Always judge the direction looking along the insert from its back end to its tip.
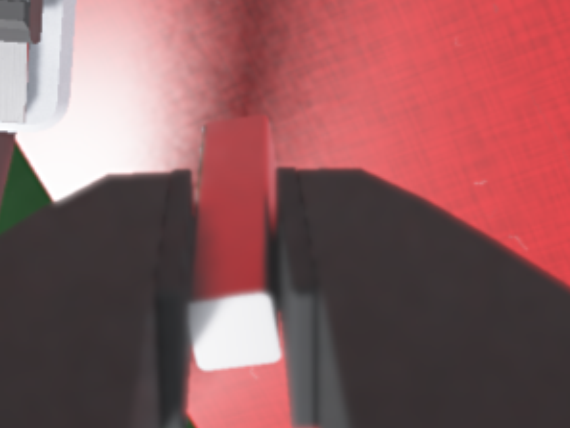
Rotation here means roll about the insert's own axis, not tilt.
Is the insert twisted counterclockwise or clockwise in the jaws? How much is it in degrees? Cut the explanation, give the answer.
Counterclockwise, 9°
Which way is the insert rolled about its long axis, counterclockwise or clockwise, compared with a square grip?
Counterclockwise
